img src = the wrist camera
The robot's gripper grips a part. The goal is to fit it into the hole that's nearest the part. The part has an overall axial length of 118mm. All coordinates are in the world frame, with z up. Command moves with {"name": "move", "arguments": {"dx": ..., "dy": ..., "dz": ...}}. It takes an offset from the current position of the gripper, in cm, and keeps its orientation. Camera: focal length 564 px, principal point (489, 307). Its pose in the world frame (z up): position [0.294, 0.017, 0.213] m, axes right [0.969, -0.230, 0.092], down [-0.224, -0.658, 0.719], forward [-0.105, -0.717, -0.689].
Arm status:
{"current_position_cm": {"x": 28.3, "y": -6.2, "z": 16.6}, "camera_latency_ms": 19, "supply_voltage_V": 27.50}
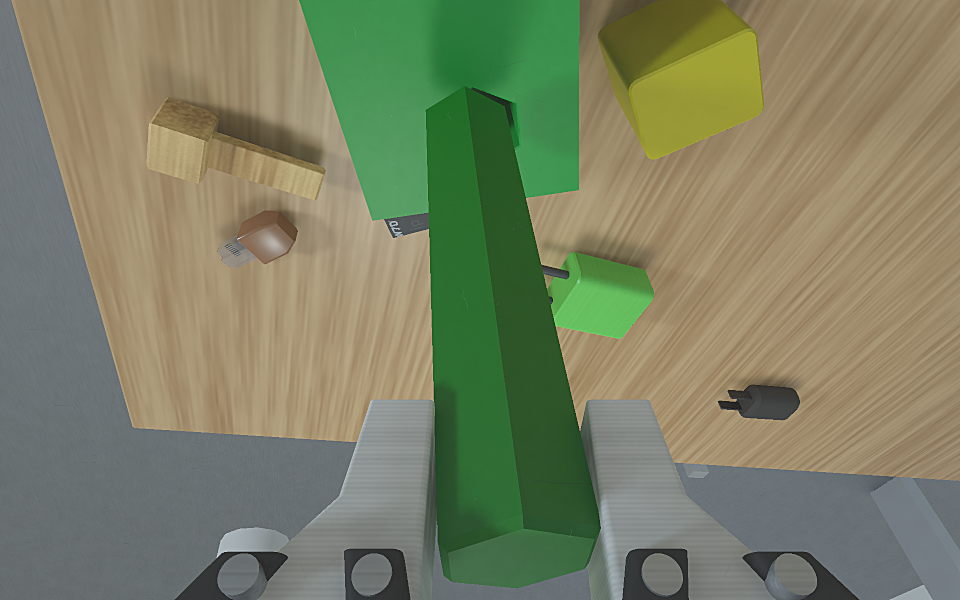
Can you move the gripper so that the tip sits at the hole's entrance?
{"name": "move", "arguments": {"dx": 0.3, "dy": -1.0, "dz": -1.5}}
